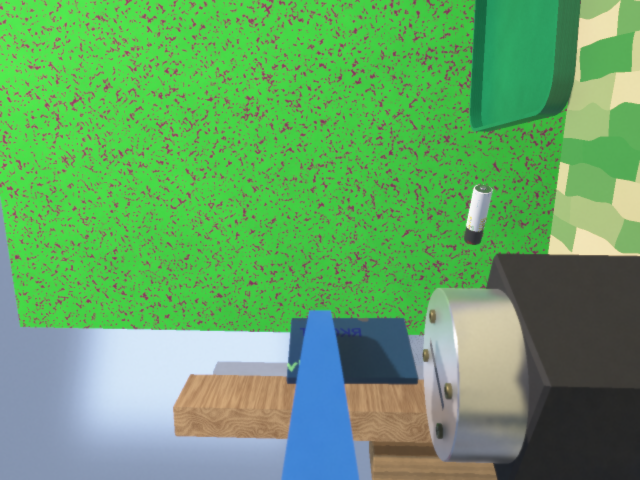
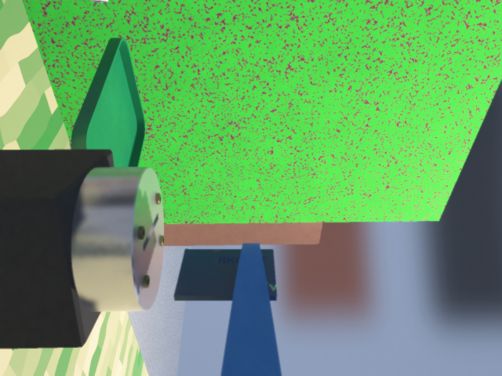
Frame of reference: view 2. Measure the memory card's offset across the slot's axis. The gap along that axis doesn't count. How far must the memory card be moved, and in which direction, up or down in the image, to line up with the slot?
14.0 mm up
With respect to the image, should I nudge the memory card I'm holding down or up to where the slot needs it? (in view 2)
up
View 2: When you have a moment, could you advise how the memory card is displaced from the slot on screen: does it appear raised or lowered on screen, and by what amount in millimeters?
Lowered, 14.0 mm
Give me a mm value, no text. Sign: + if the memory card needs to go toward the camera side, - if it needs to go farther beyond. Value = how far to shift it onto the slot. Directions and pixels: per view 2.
3.2
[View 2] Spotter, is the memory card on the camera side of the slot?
No
